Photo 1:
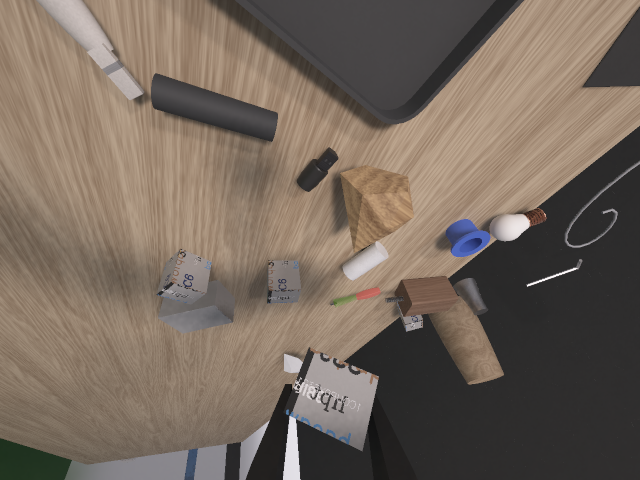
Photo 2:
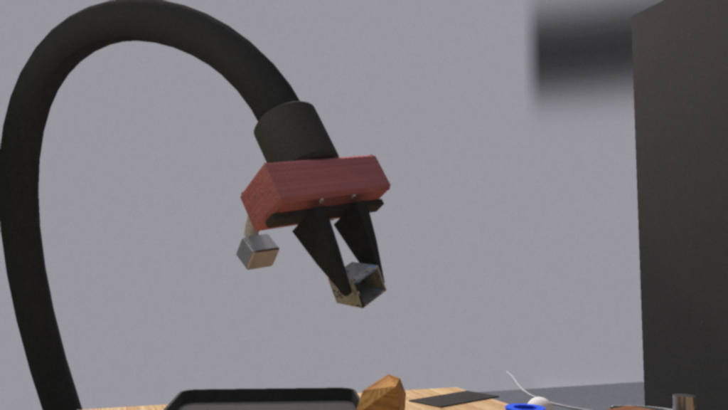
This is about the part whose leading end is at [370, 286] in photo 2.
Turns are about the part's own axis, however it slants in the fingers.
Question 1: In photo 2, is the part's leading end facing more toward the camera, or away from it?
Toward
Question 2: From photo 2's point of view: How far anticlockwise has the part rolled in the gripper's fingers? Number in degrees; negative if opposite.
20
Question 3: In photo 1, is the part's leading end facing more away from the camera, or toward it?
Away
